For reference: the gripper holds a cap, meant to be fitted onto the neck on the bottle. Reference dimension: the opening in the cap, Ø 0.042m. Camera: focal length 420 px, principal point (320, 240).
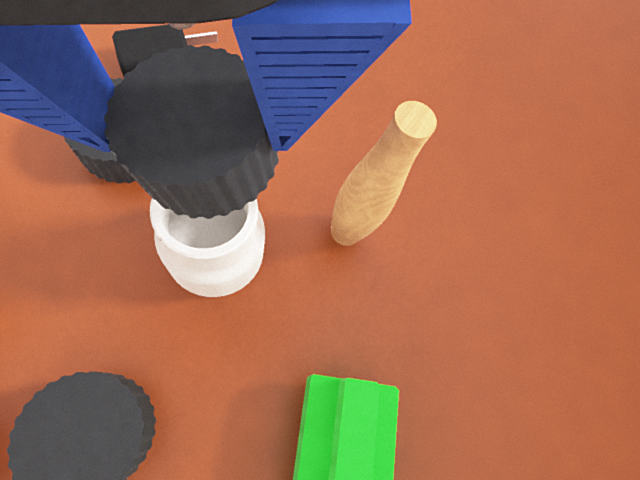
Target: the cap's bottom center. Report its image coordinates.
(209, 153)
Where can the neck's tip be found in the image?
(204, 207)
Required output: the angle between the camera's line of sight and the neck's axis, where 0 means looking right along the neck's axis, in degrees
24
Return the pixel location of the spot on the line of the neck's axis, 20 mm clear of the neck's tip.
(199, 184)
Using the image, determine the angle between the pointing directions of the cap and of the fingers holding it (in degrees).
0
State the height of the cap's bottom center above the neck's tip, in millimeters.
27.1
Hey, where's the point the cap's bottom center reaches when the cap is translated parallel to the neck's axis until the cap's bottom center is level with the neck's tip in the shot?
(215, 189)
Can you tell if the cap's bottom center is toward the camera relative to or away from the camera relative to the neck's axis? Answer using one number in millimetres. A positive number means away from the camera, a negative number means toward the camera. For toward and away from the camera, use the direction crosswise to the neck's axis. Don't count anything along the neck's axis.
6.8
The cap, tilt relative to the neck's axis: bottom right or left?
right
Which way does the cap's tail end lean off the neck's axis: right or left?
left
